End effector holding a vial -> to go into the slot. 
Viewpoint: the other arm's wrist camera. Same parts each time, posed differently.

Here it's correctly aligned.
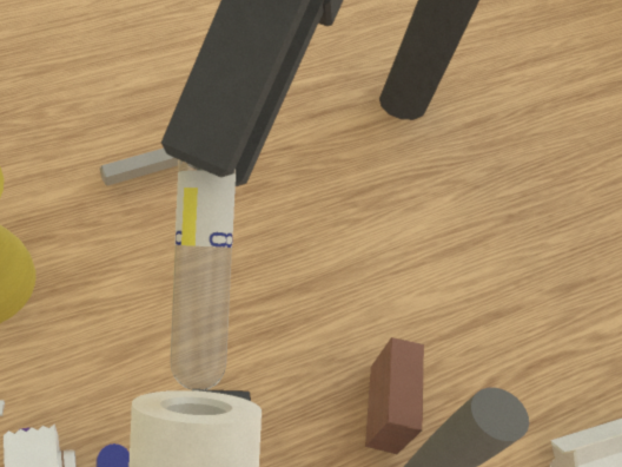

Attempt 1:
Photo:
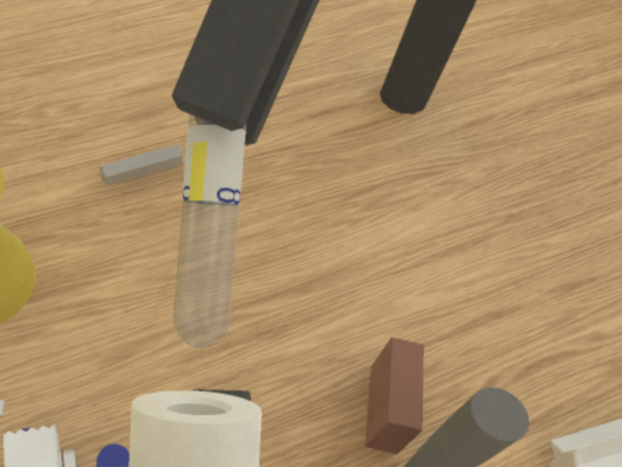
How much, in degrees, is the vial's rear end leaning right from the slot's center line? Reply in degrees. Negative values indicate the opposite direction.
2
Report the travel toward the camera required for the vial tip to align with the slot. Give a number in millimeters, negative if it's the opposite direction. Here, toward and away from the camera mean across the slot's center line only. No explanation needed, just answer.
0
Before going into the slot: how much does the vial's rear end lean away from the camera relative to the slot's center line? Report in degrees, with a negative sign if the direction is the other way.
0
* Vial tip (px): (199, 346)
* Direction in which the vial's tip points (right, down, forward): [-0.08, 1.00, 0.04]

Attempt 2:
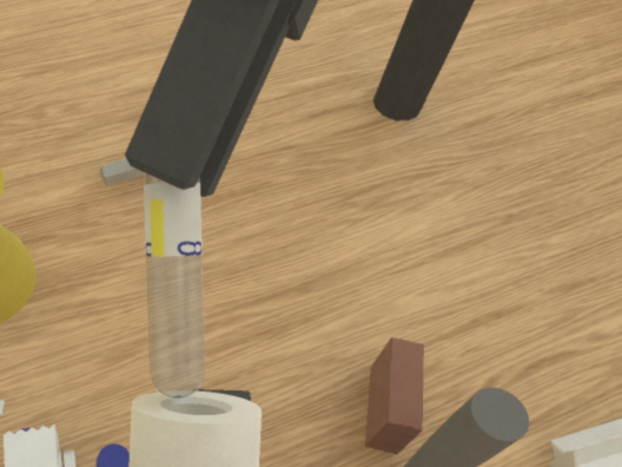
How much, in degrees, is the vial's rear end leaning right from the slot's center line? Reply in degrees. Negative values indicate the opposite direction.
-4
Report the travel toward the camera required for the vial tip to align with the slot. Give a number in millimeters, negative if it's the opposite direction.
2
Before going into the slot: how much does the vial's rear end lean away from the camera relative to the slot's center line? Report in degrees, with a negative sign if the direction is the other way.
1
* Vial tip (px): (177, 397)
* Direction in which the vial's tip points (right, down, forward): [0.03, 1.00, 0.02]

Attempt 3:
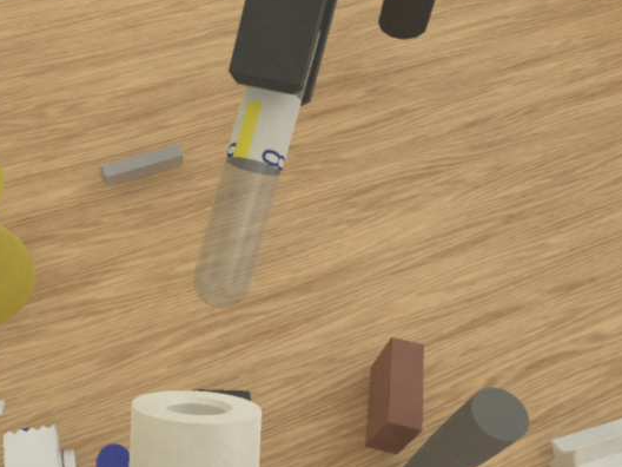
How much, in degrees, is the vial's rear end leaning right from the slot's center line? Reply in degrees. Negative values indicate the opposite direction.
13
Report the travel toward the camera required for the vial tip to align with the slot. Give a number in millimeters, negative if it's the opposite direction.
-2
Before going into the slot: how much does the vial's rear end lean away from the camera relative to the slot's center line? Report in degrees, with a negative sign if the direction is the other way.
5
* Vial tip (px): (214, 306)
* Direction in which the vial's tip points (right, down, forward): [-0.27, 0.96, -0.03]

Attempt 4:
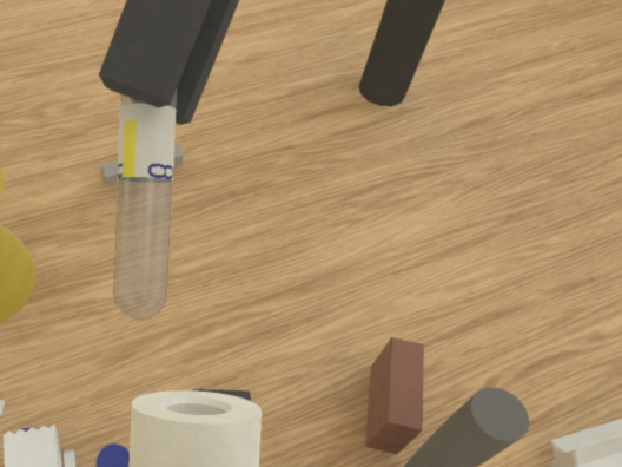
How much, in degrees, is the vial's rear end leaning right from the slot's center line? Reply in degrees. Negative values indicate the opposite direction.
0
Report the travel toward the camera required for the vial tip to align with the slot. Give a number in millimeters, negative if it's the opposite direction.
5
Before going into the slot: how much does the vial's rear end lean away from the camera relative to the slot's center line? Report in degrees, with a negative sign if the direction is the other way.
0
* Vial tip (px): (139, 319)
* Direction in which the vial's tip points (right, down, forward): [-0.04, 1.00, 0.04]

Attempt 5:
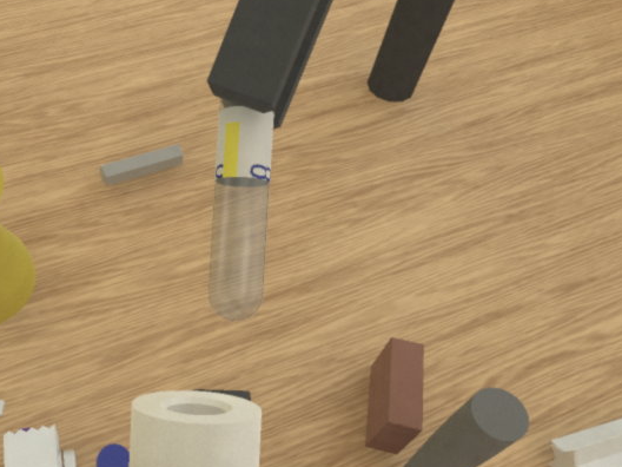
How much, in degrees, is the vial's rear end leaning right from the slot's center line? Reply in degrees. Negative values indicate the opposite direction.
1
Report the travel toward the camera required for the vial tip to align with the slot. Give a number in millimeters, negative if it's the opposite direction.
5
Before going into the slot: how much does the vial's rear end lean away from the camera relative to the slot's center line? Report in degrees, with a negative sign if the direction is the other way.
5
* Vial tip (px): (233, 320)
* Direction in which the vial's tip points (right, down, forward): [-0.06, 1.00, -0.05]
